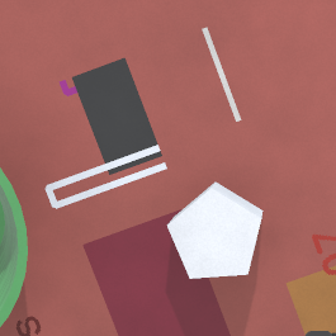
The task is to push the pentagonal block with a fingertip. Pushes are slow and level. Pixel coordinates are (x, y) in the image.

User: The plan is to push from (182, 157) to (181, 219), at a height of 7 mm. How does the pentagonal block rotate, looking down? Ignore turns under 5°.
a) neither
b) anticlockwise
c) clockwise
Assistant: b
